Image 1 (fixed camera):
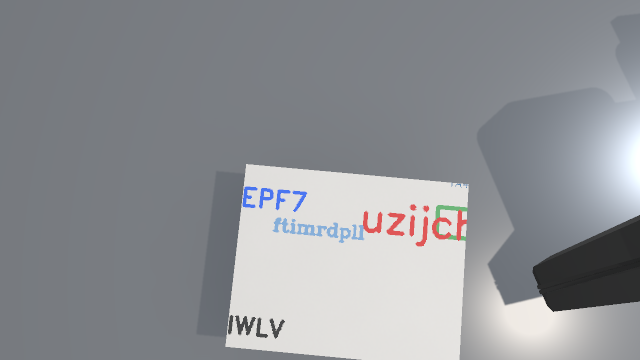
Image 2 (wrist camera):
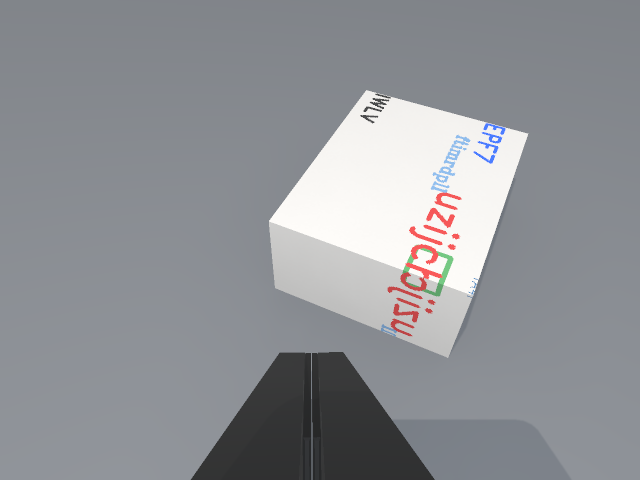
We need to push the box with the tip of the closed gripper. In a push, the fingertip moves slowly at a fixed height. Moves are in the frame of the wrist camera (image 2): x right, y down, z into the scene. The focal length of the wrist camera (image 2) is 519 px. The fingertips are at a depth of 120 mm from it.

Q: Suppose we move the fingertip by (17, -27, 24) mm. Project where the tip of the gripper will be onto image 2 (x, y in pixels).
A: (375, 261)

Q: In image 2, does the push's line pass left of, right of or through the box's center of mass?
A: Through it

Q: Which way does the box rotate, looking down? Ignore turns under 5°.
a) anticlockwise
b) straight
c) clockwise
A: b

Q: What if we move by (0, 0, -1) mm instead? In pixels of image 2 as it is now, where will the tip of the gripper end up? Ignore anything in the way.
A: (311, 384)

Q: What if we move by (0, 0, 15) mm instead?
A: (312, 368)
